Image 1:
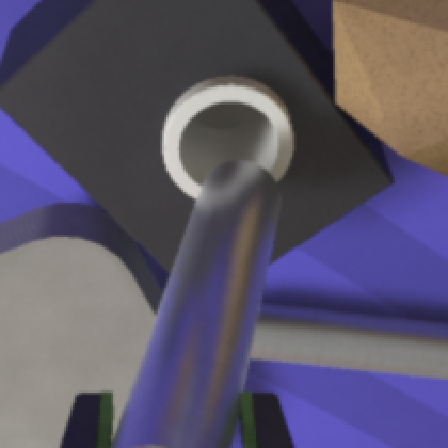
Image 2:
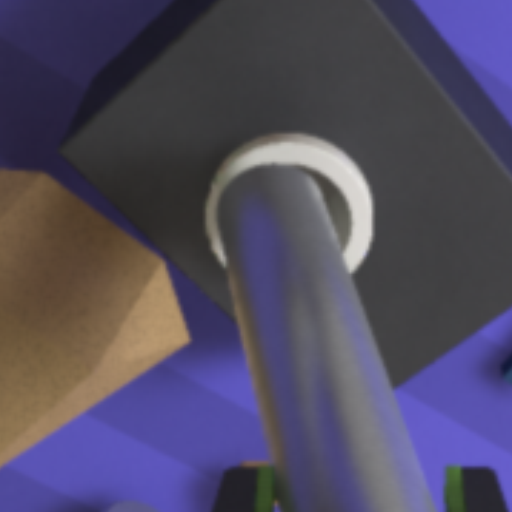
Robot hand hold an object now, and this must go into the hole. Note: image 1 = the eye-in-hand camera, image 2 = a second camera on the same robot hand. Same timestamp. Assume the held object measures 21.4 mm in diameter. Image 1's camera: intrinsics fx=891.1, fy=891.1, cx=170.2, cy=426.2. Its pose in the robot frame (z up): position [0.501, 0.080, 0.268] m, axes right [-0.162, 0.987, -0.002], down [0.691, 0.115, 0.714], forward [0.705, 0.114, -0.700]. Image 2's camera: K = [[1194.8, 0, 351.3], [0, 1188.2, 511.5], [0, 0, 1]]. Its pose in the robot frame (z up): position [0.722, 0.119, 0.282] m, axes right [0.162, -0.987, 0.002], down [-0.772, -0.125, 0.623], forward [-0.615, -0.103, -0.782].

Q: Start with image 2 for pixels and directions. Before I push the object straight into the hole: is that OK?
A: No. Swing the object's tail end 11.0° to the left and 2.0° nearer to the camera, pivoting on its leading end. Shift the object 0.44 cm to the right and 0.73 cm further from the camera. Then guide it straight in.
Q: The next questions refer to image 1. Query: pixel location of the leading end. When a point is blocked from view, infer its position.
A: (241, 195)
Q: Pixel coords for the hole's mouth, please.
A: (228, 148)
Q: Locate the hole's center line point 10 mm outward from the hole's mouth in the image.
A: (230, 168)
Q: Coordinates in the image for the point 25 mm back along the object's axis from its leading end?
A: (228, 243)
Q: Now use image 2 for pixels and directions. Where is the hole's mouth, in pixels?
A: (289, 223)
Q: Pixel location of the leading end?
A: (268, 209)
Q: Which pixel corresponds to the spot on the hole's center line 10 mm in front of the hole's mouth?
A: (287, 245)
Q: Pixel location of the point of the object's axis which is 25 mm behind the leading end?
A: (287, 273)
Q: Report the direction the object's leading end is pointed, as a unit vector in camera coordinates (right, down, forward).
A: [-0.19, -0.66, 0.73]
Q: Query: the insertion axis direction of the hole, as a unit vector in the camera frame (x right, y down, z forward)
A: [0.00, -0.62, 0.78]
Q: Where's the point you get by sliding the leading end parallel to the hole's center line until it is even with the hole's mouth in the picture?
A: (271, 188)
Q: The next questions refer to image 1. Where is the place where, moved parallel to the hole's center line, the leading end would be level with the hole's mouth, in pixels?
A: (239, 175)
